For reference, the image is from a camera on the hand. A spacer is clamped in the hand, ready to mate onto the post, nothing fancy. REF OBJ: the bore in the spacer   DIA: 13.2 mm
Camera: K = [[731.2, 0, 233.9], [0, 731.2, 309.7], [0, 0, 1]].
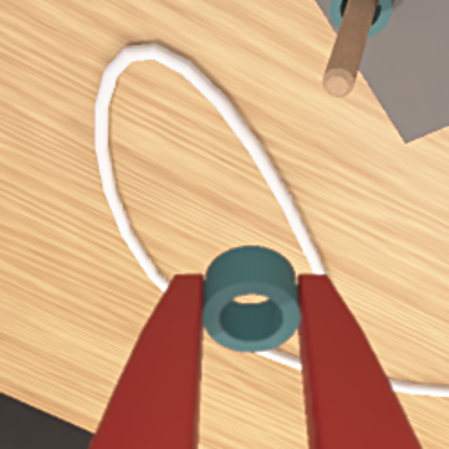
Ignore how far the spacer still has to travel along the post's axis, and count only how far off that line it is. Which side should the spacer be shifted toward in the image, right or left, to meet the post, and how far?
Right, 5.8 mm
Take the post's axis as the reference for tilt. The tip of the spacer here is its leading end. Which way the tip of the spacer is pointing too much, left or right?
It points too much to the left.
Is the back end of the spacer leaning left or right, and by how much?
Right, 13°
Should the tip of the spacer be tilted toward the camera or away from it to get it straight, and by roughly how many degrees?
Toward the camera, 9°
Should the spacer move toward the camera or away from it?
toward
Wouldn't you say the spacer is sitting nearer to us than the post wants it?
No
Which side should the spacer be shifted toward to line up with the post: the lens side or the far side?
the lens side
